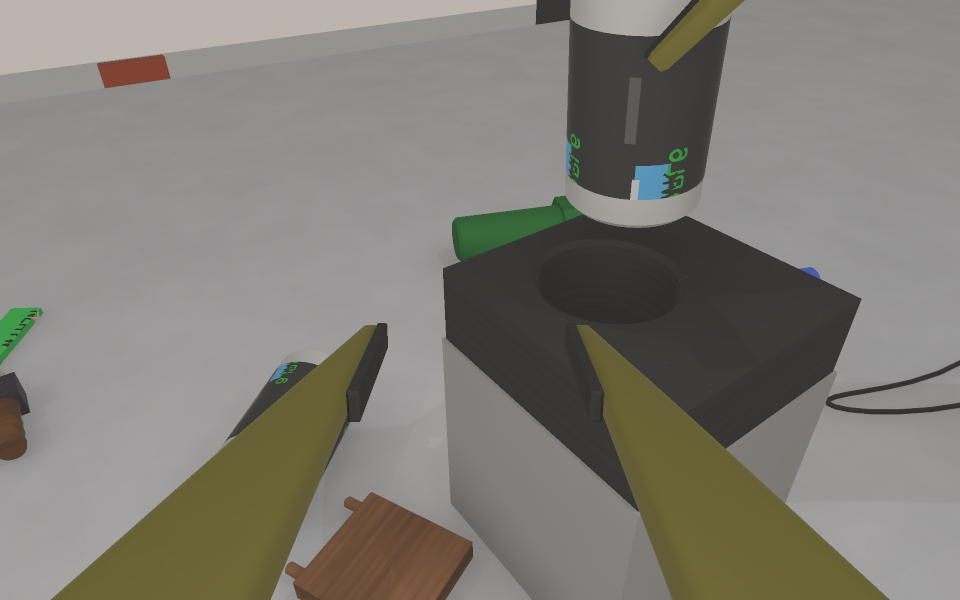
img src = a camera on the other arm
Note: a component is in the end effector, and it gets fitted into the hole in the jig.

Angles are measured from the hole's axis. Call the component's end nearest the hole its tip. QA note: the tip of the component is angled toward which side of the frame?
Right
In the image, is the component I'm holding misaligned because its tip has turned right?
Yes
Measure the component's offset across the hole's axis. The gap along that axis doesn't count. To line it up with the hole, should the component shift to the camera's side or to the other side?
the camera's side
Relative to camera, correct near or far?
Near
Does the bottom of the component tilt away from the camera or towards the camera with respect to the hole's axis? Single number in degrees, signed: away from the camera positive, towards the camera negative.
3
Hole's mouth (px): [608, 277]
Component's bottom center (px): [631, 196]
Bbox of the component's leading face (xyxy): [571, 169, 692, 227]
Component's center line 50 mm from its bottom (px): [646, 35]
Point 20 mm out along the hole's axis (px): [615, 222]
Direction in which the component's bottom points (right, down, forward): [0.05, 0.79, 0.61]
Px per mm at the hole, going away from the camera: 1.7
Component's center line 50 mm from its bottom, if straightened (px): [653, 33]
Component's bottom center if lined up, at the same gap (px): [615, 219]
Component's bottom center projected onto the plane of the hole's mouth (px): [623, 252]
